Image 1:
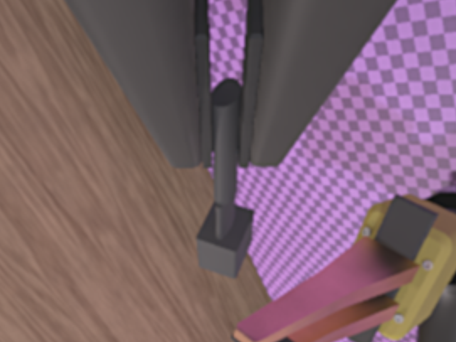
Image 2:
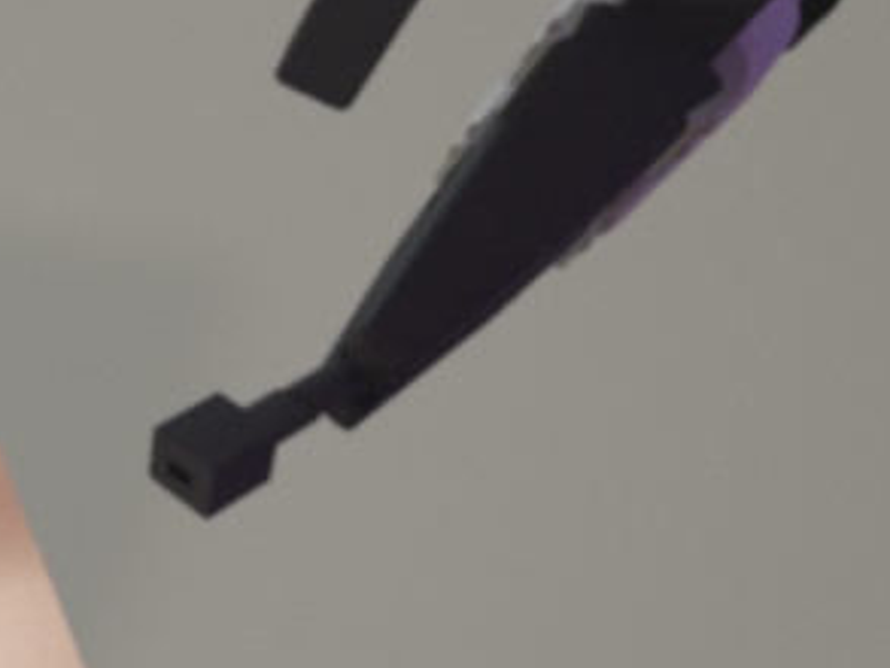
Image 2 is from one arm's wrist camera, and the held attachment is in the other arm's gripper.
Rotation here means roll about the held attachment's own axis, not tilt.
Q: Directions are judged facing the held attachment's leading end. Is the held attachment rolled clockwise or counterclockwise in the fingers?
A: Counterclockwise
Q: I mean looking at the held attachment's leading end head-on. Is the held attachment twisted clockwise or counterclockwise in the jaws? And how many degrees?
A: Counterclockwise, 22 deg
